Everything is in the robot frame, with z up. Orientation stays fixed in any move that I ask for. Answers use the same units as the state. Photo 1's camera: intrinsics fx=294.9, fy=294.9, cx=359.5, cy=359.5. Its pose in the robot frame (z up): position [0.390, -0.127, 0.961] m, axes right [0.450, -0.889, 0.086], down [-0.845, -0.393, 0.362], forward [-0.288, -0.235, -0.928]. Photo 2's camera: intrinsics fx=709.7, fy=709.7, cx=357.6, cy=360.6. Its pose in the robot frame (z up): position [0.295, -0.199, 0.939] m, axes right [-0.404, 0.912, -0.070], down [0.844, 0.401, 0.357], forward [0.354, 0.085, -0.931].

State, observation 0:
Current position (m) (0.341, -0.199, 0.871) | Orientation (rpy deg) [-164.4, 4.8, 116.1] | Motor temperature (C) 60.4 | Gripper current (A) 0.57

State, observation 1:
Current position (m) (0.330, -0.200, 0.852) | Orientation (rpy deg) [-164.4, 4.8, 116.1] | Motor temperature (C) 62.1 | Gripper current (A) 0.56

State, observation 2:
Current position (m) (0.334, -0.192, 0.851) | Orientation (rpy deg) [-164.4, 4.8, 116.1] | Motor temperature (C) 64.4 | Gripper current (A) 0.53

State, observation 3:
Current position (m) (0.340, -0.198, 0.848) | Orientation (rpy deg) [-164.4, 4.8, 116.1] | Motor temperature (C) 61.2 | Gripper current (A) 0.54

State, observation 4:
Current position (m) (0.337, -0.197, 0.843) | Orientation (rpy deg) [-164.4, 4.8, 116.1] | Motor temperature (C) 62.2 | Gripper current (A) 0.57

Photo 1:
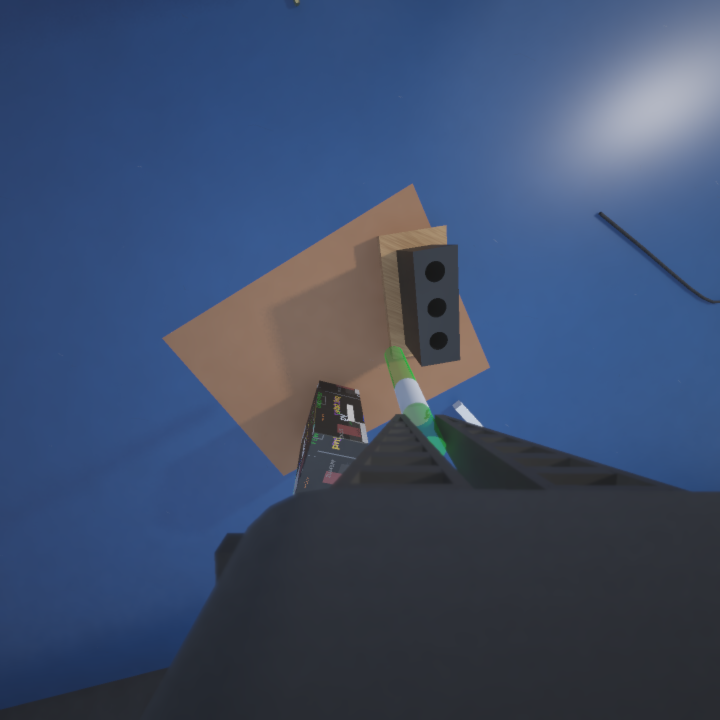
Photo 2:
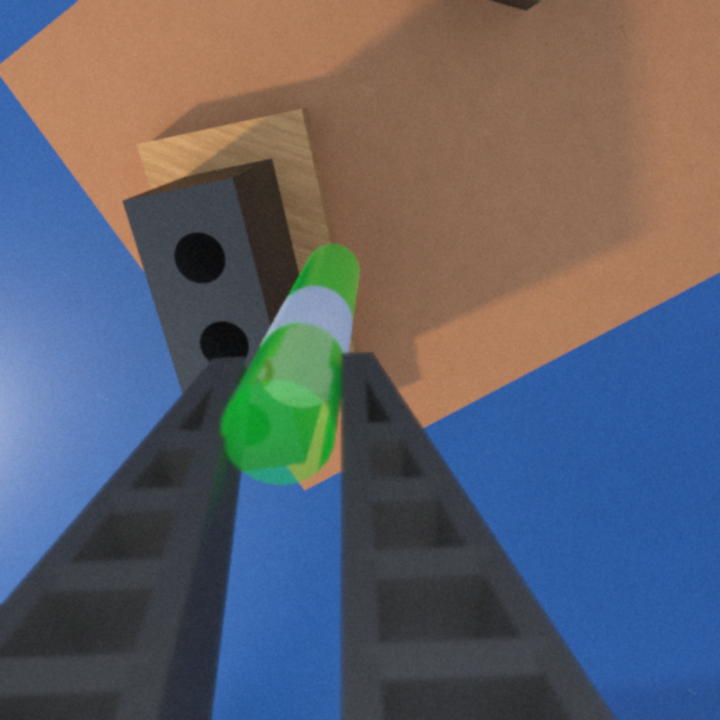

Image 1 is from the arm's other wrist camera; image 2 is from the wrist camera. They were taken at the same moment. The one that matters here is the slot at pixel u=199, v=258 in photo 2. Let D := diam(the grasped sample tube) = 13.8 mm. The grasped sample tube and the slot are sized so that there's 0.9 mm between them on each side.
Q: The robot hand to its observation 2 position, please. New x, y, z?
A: (0.334, -0.192, 0.851)

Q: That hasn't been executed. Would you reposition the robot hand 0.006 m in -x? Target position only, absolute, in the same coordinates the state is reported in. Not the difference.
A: (0.331, -0.197, 0.843)

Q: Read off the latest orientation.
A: [-164.4, 4.8, 116.1]
